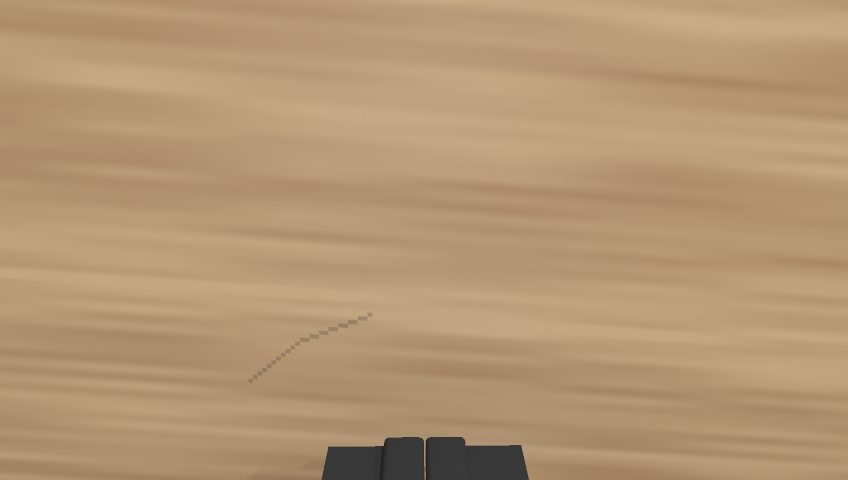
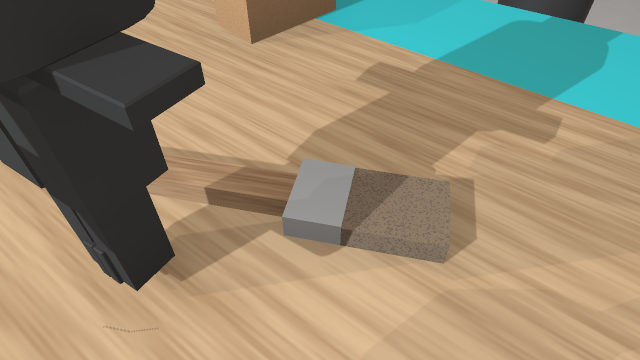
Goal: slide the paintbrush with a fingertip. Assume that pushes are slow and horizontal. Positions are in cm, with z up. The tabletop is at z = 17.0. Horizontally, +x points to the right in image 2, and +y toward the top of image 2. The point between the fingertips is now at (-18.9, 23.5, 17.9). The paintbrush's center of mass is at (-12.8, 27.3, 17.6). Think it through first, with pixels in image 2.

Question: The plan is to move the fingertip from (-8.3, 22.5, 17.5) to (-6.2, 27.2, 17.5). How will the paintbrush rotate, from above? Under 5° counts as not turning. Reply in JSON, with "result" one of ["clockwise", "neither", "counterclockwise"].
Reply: Center of mass: (288, 194)
Path: (396, 285) to (428, 196)
Looking along the push, its line passes 6.1 cm right of the center of mass.
Pushing on the right turns it counterclockwise.
Answer: {"result": "counterclockwise"}
